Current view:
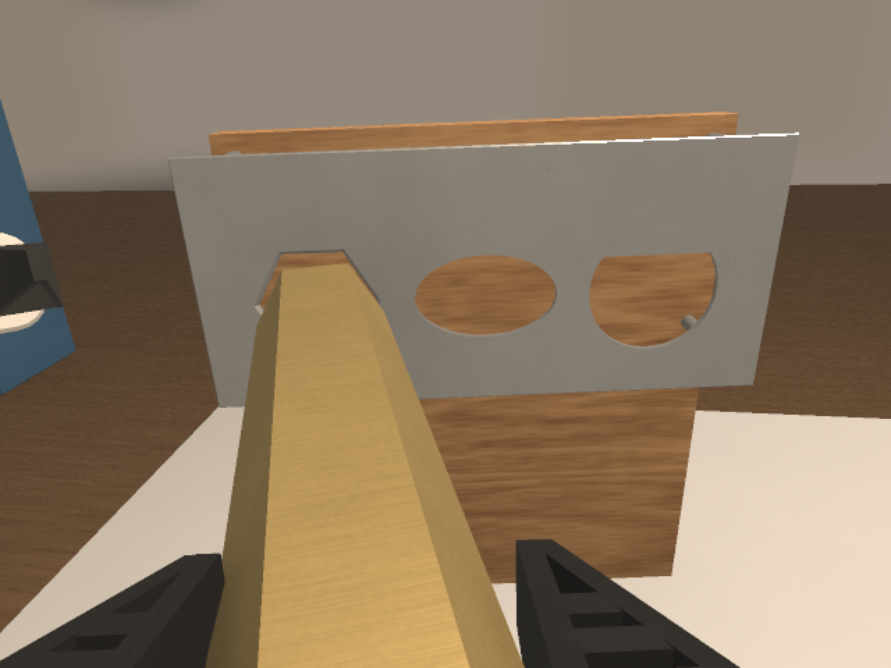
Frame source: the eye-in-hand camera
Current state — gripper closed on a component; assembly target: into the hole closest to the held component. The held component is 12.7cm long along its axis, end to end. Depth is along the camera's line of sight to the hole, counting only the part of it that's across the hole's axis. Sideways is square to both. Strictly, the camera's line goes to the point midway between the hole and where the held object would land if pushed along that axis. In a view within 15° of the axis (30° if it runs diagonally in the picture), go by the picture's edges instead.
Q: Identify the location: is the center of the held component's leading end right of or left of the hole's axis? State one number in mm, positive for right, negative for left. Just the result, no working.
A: 3

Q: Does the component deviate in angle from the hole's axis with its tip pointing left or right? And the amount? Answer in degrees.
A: left, 10 degrees

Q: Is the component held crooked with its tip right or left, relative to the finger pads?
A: left

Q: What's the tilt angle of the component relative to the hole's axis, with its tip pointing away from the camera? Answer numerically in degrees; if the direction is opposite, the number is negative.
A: 6

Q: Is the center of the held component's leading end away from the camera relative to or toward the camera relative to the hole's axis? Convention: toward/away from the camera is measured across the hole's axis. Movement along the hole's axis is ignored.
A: toward

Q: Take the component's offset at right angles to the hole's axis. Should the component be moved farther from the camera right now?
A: Yes
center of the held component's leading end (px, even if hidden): (321, 317)
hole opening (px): (317, 304)
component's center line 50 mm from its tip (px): (332, 405)
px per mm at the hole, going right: 3.5
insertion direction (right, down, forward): [-0.02, -0.39, 0.92]
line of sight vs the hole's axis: 23 degrees
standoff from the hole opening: 11 mm
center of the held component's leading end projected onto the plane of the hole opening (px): (327, 303)
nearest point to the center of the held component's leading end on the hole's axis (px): (310, 318)
